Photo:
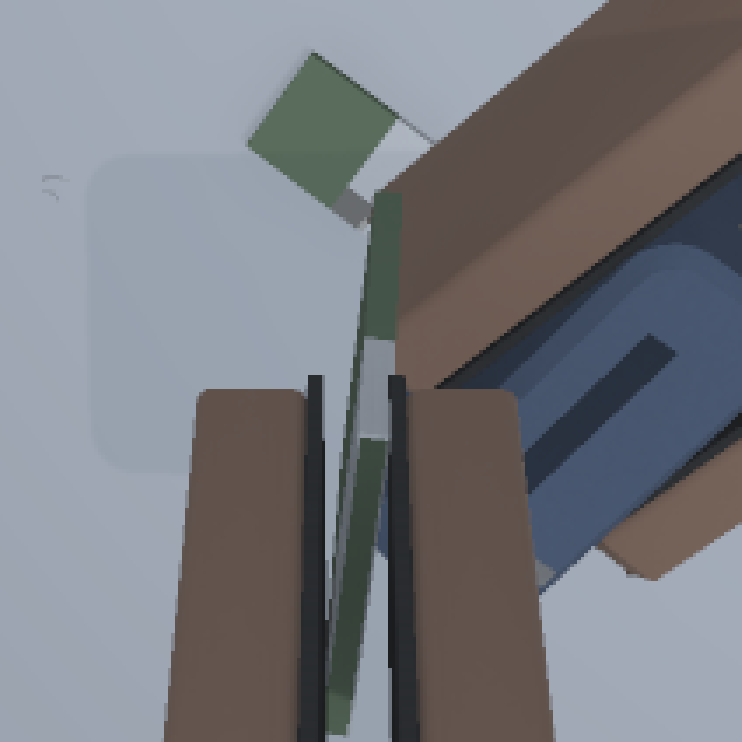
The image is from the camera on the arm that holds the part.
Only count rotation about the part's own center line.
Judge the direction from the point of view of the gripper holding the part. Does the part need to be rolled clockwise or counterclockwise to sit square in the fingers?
Counterclockwise
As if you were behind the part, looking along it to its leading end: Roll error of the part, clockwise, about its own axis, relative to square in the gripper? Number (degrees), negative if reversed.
7
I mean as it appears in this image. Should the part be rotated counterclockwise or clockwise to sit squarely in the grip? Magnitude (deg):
Counterclockwise, 7°
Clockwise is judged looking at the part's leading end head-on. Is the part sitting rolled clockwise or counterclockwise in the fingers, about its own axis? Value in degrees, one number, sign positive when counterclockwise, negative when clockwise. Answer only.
7
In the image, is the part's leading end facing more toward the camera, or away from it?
Away
